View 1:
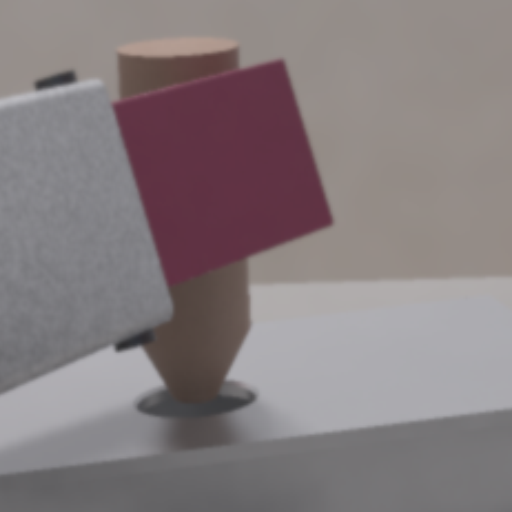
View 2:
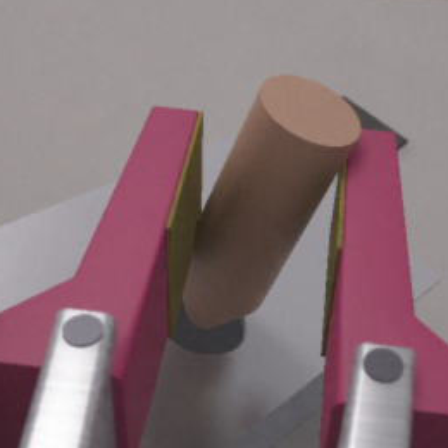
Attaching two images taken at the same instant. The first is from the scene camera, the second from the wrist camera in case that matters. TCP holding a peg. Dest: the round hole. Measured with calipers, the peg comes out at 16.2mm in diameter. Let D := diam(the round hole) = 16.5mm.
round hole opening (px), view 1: (196, 398)
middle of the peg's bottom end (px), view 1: (195, 395)
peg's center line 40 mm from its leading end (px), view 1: (180, 109)
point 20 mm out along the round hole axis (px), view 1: (183, 256)
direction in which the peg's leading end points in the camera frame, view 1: [0.05, 0.98, 0.19]
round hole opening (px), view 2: (202, 316)
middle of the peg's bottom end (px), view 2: (203, 315)
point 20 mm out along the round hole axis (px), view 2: (236, 238)
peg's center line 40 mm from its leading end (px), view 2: (288, 151)
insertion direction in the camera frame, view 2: [-0.34, 0.74, 0.58]
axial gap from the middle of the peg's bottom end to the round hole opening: 0.3 mm
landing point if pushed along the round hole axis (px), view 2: (202, 316)
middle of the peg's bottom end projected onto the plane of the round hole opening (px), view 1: (195, 398)
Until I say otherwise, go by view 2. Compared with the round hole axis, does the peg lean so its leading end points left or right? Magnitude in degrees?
left, 3 degrees
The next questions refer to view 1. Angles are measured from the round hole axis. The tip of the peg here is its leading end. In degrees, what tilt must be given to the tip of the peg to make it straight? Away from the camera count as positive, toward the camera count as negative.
-2°
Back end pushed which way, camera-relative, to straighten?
Away from the camera.
